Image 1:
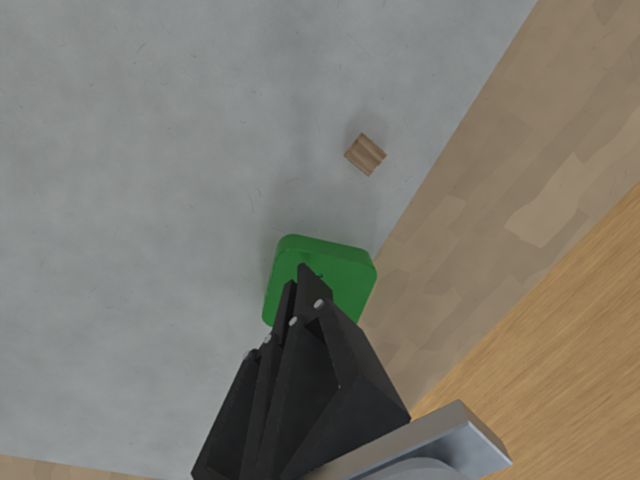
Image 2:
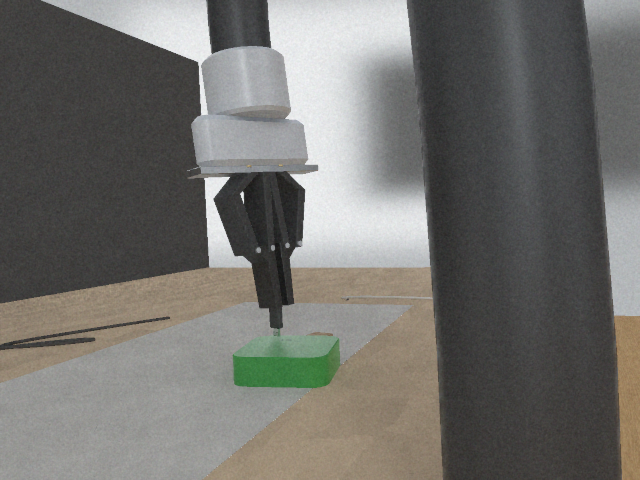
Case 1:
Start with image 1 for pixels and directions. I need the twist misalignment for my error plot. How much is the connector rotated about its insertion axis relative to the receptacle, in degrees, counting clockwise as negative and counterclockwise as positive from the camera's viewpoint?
-33°
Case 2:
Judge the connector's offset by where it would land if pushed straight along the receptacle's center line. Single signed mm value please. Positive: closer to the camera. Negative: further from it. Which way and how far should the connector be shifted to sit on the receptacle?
-11.2
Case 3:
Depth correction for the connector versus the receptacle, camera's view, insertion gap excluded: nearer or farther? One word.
farther
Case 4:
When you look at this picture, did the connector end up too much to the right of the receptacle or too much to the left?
left
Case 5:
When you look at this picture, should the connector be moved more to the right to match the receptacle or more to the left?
right
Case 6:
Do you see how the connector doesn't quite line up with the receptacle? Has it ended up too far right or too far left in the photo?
It's ended up too far left.
